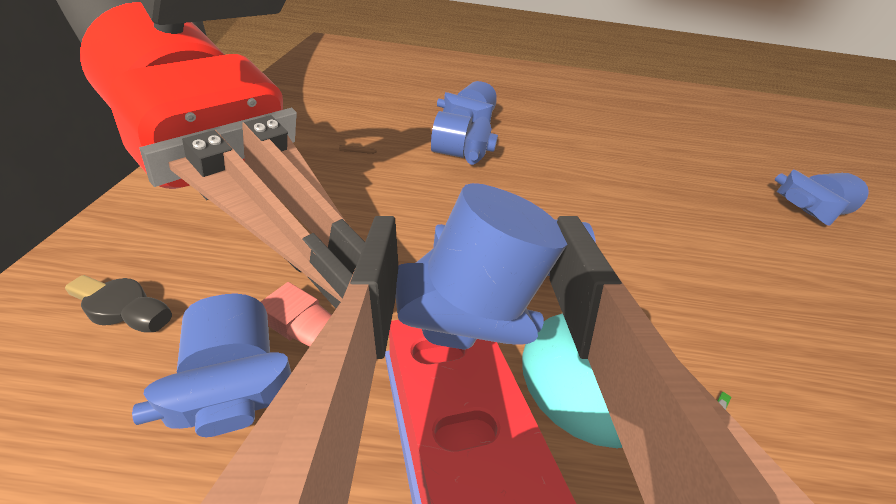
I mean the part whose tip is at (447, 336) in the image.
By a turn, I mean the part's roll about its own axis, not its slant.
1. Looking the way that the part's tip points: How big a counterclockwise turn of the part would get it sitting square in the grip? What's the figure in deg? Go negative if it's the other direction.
-11
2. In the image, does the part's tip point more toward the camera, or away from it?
Away
